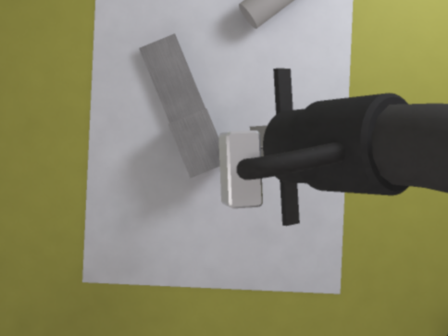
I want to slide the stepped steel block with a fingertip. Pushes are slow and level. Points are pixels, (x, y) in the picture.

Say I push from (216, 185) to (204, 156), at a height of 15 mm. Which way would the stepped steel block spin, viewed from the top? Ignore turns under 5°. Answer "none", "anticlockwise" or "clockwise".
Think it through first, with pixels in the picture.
In the picture, it goes mostly up.
The center of mass is at (192, 127).
The push's line passes through the center of mass.
Pushing up, through the center of mass, slides it with almost no turn.
Answer: none
